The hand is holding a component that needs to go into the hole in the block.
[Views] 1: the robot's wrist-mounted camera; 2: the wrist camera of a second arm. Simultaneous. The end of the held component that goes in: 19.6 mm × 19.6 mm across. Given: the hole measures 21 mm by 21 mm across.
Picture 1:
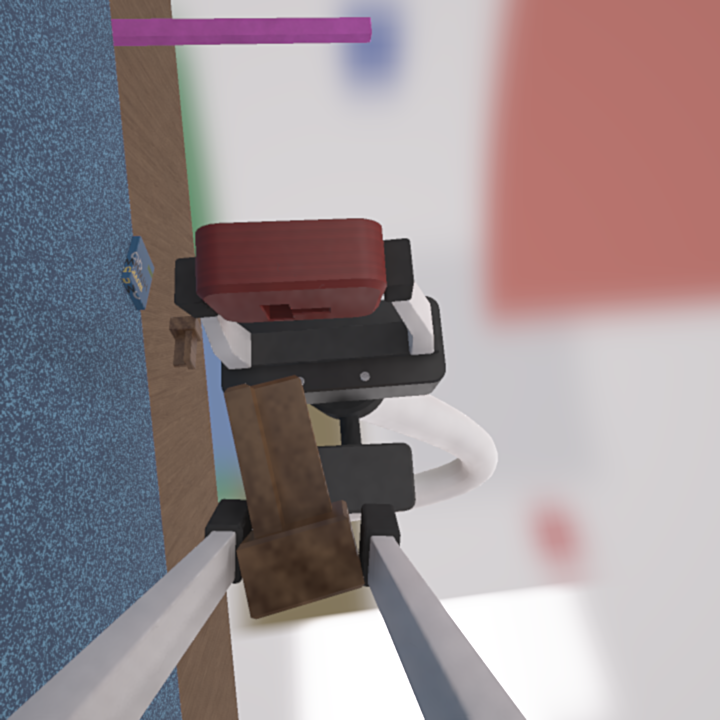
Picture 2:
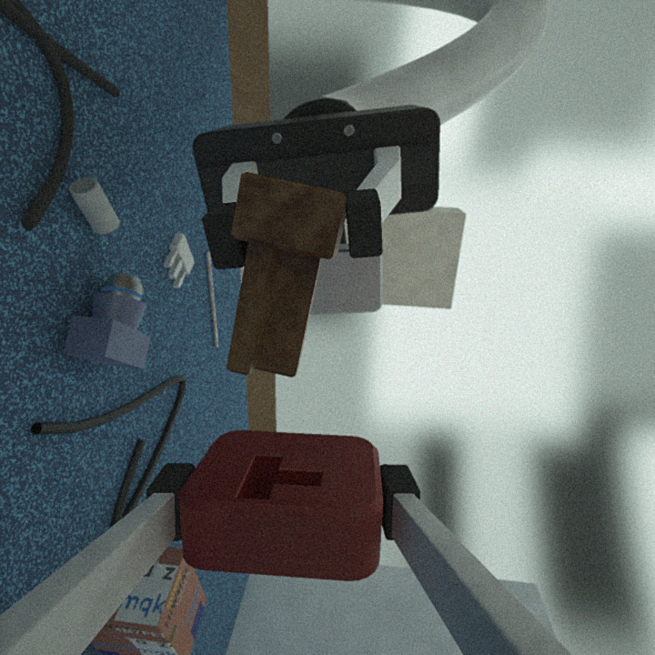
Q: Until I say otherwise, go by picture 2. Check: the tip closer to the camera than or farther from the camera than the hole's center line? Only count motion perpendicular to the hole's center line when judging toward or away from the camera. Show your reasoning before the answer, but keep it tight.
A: Picture 2: tip at (265, 369), hole at (283, 475)
Picture 1: tip at (265, 383), hole at (297, 311)
Let g be the gap along the axis, d the offset away from picture 2's camera, and s the offset to the right in picture 2
s ≈ -5.1 mm
In picture 2 it looks 31.4 mm out along the axis: 0.84 g + 0.54 d + 0.01 s = 31.4
In picture 1 it looks 19.8 mm out along the axis: 0.97 g - 0.23 d - 0.06 s = 19.8
Solving: g = 24.8 mm, d = 19.7 mm
So: Farther
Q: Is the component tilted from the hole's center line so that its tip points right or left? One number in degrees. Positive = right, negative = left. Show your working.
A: Tip at (265, 369)
50 mm back along its center line: (297, 208)
If it were straight, that would be at (263, 203)
The difference has a component of 33.6 px right
At about 3.49 px/mm, that's 33.6 / 3.49 = 9.6 mm
Its back end leans asin(9.6 / 50) = 11° that way, so its tip points left
So: -11
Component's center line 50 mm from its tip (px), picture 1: (307, 564)
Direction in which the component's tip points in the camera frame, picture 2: [-0.21, 0.96, 0.19]
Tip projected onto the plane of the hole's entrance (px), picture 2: (266, 441)
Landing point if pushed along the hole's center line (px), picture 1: (262, 298)
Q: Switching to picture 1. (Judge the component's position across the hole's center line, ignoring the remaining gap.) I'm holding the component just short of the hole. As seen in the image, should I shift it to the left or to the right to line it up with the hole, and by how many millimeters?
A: To the right, 10.7 mm
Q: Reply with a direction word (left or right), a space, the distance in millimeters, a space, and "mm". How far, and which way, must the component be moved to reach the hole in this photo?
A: right 10.7 mm
